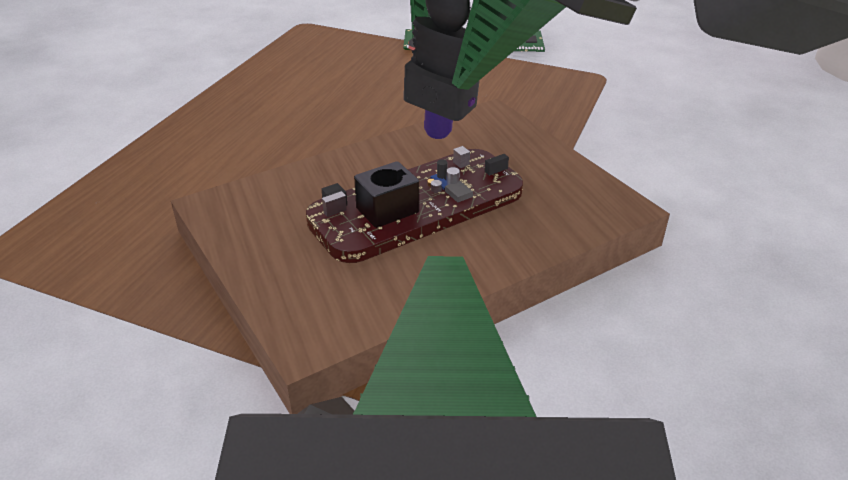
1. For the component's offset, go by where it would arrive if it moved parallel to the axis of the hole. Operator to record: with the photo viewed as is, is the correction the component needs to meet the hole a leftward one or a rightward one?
Leftward
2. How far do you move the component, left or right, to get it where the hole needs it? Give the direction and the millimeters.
20.6 mm left
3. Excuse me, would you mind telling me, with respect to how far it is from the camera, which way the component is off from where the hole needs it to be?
Too far from the camera
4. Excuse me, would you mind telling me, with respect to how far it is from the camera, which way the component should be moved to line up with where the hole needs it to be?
Nearer the camera
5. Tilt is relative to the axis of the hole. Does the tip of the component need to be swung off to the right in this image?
Yes.
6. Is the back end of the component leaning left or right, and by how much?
Right, 3°
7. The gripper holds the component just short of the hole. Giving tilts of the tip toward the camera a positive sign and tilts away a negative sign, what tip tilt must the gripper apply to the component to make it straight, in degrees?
+5°
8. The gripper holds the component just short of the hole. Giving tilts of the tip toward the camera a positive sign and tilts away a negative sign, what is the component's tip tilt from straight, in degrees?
-5°
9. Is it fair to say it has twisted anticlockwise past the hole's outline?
Yes
